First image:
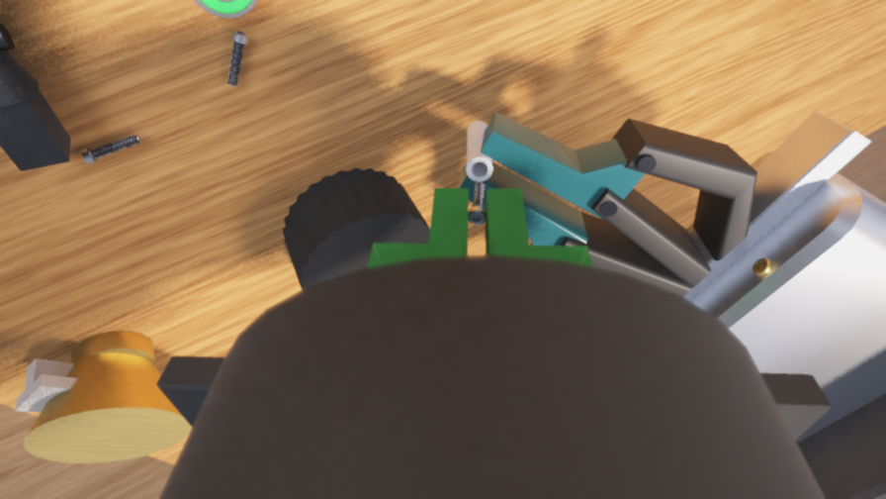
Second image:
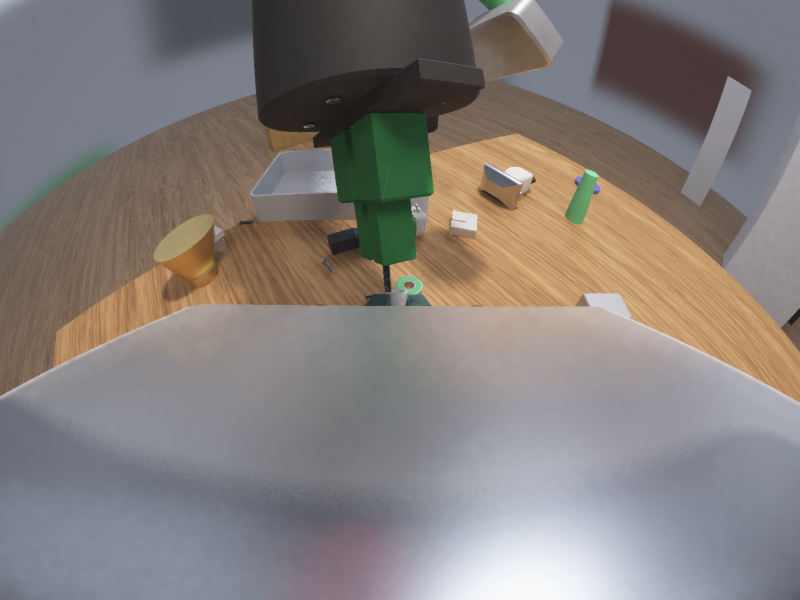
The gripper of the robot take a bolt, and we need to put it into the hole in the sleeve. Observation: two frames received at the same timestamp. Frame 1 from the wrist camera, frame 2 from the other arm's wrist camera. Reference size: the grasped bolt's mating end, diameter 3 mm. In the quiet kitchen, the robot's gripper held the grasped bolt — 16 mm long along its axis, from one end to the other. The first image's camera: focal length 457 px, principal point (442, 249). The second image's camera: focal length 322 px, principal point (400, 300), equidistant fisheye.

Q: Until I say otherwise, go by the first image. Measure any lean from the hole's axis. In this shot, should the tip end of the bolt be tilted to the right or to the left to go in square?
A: It should be tilted to the left.
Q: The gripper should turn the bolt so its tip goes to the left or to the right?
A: So the tip goes to the left.
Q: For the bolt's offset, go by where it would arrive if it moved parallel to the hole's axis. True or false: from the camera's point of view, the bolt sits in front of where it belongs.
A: False
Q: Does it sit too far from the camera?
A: Yes.
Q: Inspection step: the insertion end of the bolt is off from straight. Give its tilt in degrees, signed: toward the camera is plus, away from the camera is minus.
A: 3.1°
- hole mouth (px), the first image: (479, 169)
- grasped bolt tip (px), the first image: (479, 185)
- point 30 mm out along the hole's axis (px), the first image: (481, 228)
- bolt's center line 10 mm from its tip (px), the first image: (477, 205)
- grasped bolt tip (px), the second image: (388, 291)
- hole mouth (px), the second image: (398, 291)
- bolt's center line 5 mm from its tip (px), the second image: (387, 279)
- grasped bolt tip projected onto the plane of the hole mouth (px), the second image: (388, 292)
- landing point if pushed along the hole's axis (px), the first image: (479, 184)
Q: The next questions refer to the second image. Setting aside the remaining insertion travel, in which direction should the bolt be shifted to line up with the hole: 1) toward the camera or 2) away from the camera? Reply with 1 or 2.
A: 2
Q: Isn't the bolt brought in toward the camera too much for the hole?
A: Yes
